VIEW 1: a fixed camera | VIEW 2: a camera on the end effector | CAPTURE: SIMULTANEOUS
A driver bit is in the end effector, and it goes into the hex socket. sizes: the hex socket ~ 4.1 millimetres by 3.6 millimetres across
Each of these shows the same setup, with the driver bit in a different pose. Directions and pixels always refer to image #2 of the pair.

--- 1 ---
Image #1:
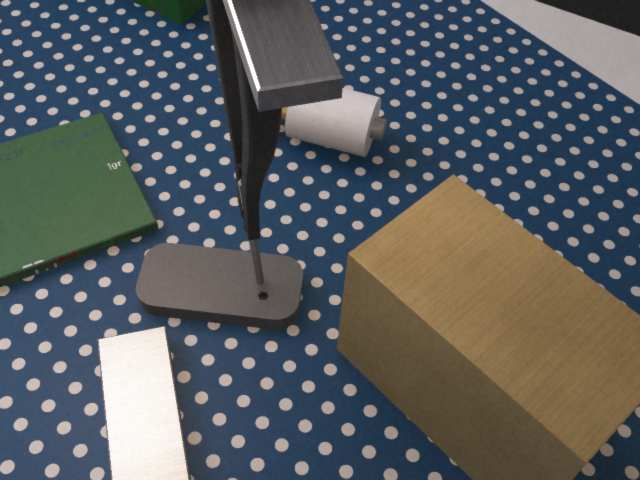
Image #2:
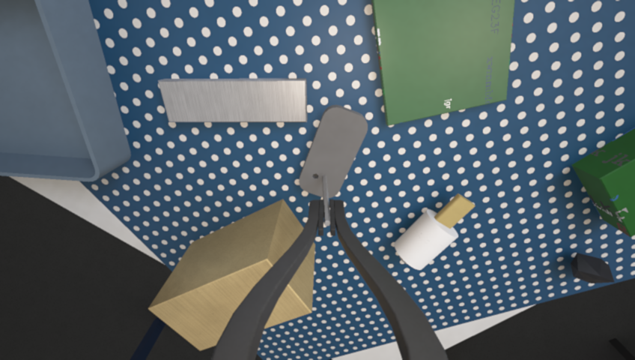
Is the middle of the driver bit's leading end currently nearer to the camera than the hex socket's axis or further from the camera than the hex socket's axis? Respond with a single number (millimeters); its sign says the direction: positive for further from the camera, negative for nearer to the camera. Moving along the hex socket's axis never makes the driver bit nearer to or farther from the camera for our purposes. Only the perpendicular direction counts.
-0.3

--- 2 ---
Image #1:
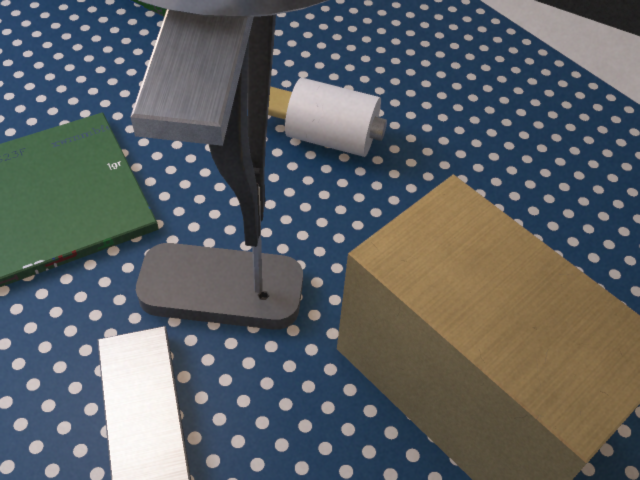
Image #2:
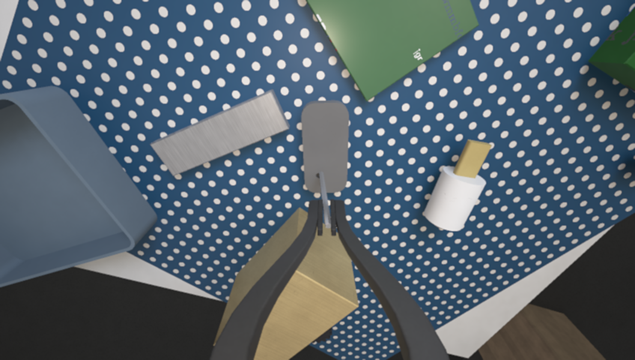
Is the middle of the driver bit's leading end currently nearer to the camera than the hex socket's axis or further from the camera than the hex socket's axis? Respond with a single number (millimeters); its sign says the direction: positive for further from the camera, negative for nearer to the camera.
-2.4
